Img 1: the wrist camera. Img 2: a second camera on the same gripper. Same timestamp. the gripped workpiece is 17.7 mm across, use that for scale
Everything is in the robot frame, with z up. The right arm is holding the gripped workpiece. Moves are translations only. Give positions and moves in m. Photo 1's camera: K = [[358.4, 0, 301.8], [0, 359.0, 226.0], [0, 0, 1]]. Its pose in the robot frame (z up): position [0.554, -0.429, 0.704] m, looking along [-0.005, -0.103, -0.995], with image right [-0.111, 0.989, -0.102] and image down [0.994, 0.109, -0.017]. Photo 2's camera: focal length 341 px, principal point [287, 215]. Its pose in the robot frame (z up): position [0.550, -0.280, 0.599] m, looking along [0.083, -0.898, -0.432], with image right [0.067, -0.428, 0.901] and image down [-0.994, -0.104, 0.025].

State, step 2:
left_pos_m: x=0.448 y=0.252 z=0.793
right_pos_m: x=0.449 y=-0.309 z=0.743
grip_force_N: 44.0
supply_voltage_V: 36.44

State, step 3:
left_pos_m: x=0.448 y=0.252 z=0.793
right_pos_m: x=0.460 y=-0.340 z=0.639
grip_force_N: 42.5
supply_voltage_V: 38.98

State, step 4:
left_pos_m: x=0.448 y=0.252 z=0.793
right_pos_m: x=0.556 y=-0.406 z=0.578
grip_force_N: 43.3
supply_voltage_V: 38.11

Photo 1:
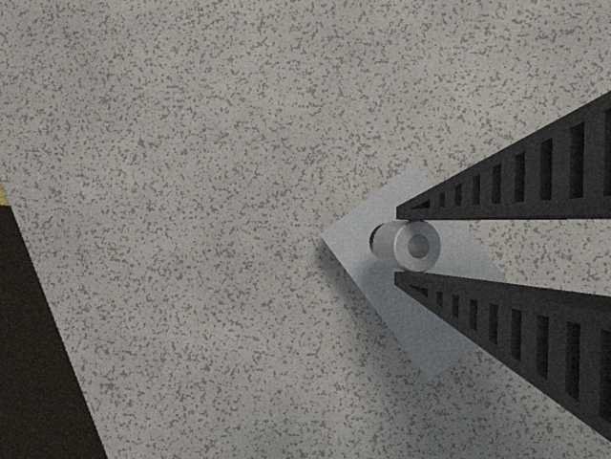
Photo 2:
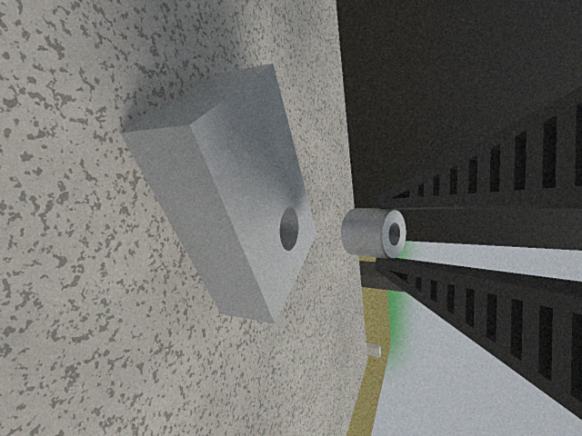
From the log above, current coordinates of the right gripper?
x=0.556 y=-0.406 z=0.578
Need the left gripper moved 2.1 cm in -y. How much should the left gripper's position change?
x=0.000 y=-0.021 z=0.000
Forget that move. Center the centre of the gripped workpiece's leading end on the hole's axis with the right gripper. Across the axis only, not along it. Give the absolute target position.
x=0.556 y=-0.404 z=0.578
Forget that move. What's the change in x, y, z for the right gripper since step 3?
x=0.096 y=-0.066 z=-0.061
